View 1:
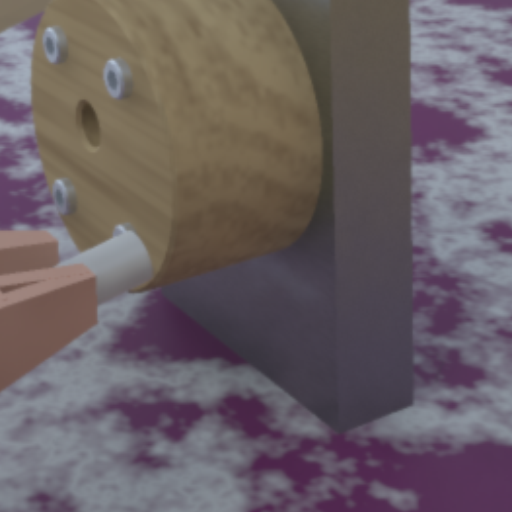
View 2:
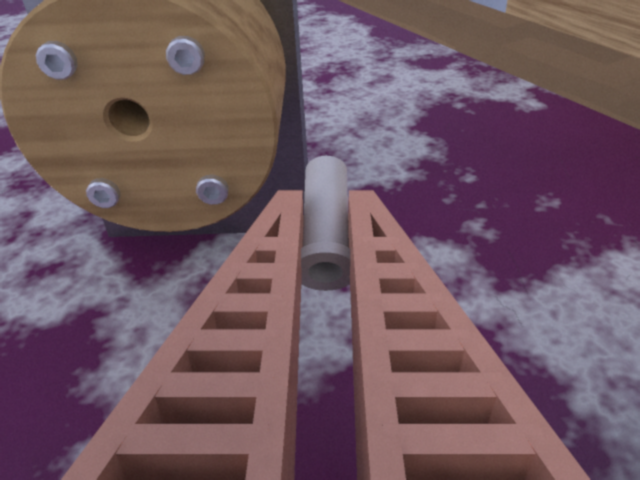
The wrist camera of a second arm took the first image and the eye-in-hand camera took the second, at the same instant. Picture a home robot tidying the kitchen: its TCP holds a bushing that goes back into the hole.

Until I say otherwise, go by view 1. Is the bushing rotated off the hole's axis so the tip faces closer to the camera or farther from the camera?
closer

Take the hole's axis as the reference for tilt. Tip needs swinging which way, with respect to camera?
Away from the camera.

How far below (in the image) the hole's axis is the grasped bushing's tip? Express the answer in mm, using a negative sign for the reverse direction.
21

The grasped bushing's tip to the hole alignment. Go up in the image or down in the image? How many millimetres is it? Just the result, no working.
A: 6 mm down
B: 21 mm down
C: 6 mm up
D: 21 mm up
D

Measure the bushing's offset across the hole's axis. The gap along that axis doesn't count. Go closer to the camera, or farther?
Farther.

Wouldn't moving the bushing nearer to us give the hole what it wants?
No

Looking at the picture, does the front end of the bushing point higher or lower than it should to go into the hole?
higher

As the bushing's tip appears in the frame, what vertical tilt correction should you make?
Tip tilted down
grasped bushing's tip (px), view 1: (139, 254)
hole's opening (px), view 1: (87, 125)
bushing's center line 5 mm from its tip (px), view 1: (108, 270)
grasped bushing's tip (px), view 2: (326, 171)
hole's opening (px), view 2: (127, 120)
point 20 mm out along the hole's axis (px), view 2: (94, 180)
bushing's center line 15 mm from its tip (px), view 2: (325, 237)
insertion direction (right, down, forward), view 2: [0.00, -0.64, 0.77]
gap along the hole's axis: 12 mm
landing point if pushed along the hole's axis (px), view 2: (326, 138)
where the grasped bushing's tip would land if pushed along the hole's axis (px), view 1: (208, 234)
